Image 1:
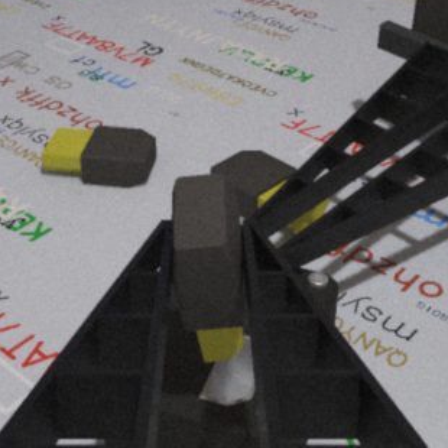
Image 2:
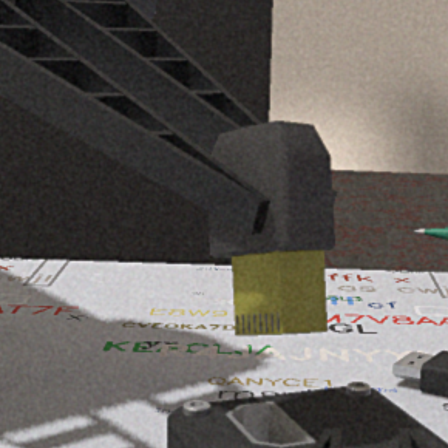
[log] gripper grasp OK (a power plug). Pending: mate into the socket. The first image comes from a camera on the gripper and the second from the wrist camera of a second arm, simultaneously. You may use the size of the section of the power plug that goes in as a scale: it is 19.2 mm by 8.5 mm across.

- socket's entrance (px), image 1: [237, 369]
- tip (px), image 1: [223, 320]
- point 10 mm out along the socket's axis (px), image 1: [238, 336]
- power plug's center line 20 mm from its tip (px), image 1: [212, 267]
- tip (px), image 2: [275, 334]
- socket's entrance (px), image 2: [266, 424]
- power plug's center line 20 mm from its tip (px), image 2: [270, 227]
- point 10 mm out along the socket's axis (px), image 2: [267, 373]
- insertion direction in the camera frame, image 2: [-0.05, 0.97, 0.25]
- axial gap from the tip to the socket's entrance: 0.0164 m
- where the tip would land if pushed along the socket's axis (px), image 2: [273, 417]
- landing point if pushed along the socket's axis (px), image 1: [222, 375]
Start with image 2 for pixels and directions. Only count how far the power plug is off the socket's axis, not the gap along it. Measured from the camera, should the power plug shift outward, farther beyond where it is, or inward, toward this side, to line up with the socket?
Inward
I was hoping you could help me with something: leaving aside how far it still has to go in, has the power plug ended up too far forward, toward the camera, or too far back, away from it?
back
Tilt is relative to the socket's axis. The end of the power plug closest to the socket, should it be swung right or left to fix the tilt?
It should be swung left.
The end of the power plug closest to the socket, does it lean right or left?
It leans right.
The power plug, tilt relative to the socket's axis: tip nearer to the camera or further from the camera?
nearer
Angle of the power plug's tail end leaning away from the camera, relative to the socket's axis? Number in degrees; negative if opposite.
+16.5
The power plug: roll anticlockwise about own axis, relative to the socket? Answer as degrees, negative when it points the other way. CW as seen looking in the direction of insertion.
+19.6
